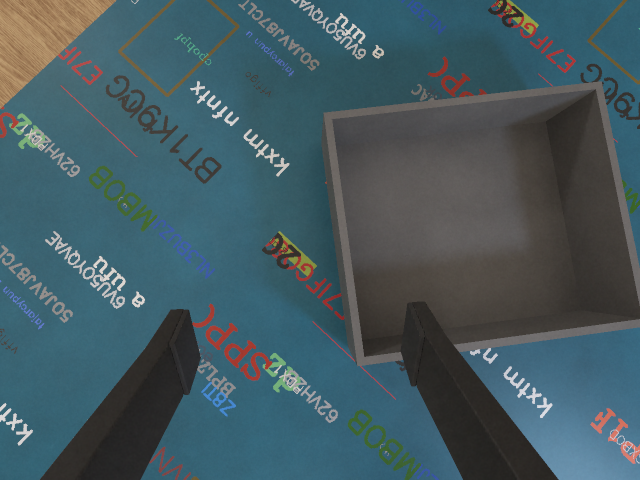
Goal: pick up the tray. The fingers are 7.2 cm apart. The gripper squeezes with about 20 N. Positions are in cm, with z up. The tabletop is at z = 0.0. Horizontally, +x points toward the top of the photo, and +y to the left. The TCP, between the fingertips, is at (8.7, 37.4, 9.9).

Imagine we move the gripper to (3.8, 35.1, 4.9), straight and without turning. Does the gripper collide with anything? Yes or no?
No
